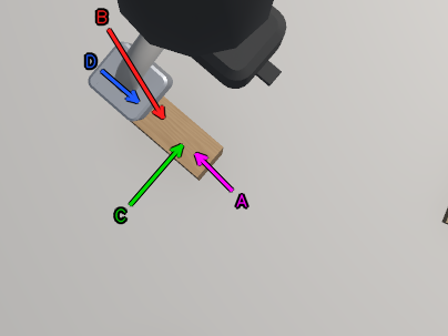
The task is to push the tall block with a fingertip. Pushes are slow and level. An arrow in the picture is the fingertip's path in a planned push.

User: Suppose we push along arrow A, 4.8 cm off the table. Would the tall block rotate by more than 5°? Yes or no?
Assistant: No
